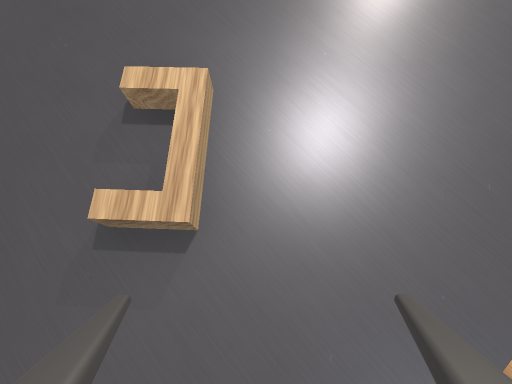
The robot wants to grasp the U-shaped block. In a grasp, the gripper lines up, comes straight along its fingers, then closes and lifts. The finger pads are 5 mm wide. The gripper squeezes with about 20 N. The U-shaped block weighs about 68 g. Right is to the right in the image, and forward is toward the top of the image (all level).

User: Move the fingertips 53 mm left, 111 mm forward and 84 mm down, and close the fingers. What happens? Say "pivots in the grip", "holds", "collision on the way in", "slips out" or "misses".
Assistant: holds

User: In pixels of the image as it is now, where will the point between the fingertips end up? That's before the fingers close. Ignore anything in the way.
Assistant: (192, 141)

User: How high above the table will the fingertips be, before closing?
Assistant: 8 mm

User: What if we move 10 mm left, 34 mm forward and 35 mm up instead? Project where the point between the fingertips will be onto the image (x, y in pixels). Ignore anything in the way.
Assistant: (223, 171)

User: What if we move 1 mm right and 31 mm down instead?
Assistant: (262, 295)

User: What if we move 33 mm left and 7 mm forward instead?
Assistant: (173, 277)

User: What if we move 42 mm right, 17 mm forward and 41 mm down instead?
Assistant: (342, 259)

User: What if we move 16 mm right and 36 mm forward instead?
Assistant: (300, 201)

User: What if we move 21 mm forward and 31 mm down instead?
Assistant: (261, 250)

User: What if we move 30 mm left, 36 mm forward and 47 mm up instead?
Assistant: (138, 148)

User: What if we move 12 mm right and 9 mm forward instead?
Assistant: (294, 273)
